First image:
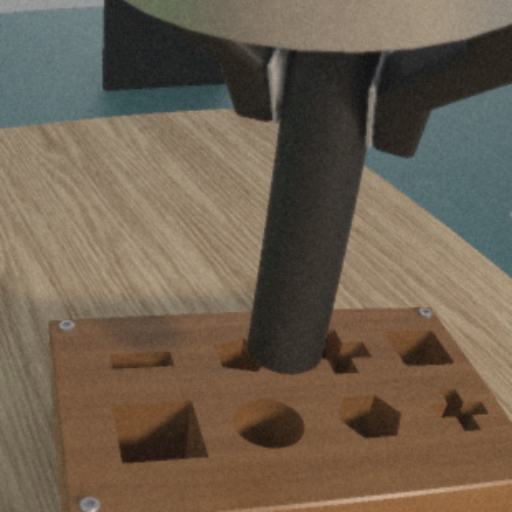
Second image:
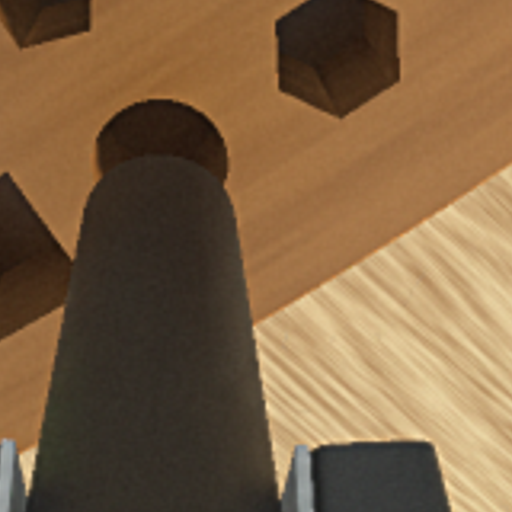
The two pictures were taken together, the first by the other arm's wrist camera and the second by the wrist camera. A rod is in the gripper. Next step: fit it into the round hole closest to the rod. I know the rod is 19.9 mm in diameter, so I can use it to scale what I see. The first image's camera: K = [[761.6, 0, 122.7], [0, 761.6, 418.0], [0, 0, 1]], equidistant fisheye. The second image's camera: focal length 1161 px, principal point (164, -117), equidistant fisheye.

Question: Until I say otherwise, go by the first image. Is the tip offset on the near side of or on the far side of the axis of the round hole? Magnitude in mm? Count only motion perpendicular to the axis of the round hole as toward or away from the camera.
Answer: 0 mm
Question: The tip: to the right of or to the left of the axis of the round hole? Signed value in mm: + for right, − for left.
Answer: 0
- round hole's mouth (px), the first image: (268, 422)
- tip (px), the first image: (283, 353)
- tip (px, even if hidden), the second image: (159, 223)
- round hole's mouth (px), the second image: (159, 164)
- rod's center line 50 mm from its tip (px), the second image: (155, 422)
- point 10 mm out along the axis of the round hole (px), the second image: (159, 186)
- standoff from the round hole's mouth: 24 mm
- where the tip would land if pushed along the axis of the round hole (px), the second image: (160, 164)
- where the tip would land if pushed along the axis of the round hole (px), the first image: (269, 423)
